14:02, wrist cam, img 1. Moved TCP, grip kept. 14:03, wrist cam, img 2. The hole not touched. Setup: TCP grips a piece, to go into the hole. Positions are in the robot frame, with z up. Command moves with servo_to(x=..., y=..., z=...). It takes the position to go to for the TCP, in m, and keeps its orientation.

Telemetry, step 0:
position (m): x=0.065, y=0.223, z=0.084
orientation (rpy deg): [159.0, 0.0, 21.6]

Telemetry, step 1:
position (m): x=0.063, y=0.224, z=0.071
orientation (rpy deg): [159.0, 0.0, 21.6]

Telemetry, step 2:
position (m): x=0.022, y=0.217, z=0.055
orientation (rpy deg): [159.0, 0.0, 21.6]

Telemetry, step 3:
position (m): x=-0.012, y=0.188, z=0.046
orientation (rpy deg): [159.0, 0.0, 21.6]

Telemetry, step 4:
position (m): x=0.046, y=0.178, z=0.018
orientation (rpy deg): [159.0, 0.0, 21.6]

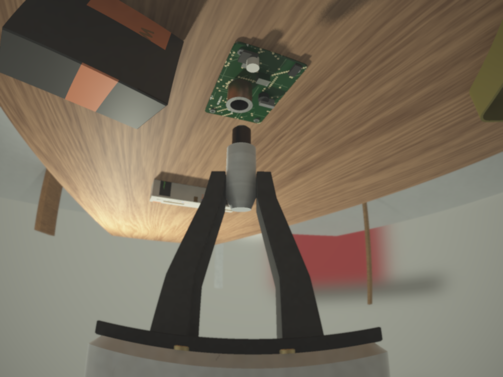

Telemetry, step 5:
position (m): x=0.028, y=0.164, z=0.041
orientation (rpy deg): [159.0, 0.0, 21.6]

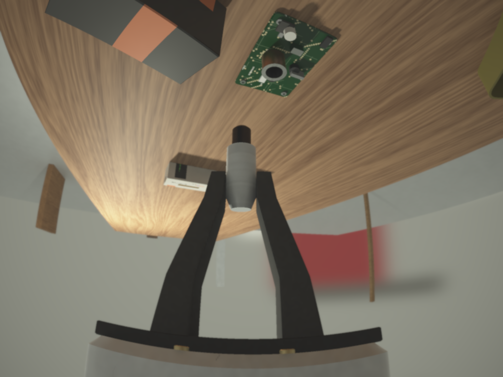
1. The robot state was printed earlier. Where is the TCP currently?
x=0.028, y=0.164, z=0.041
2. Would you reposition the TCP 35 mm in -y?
servo_to(x=0.028, y=0.129, z=0.041)
